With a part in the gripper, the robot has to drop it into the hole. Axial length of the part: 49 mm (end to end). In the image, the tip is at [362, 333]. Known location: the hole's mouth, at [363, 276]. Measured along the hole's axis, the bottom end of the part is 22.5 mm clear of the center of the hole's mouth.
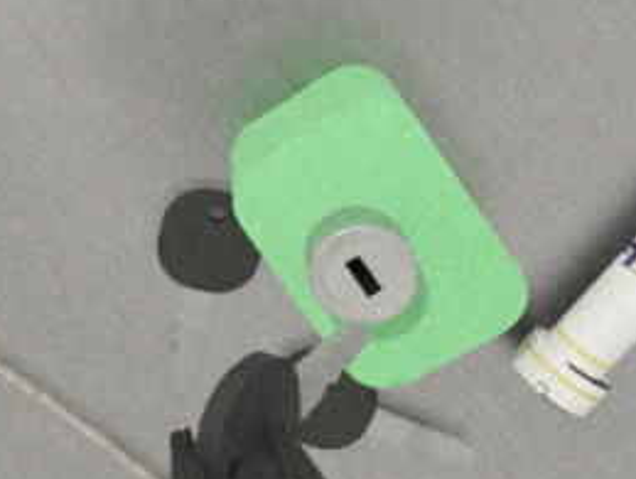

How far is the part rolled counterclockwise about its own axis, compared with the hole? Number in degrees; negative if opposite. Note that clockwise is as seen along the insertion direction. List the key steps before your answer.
Across its tip, its midline runs from [354, 332] to [369, 335]
Matched to the hole, that would run from [356, 336] to [368, 331]
So it's rolled about 33° clockwise
Answer: -33
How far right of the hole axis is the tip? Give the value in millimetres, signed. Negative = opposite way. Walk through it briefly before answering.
Tip at [362, 333], hole at [363, 276]
Gap along the axis ≈ 22.5 mm
Pushed straight in, it lands at [346, 280]
Its miss has a component of 17.3 px left
Scale that way ≈ 5.41 px/mm
Offset = 17.3 / 5.41 = 3.2 mm
Answer: -3.2
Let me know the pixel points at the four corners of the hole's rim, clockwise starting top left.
[343, 263], [358, 254], [383, 289], [368, 298]
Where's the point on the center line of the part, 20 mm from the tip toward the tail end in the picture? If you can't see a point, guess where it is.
[306, 386]
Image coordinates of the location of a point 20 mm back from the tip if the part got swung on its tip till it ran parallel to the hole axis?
[378, 393]
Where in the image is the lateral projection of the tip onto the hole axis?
[380, 329]
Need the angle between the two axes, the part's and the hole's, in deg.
32
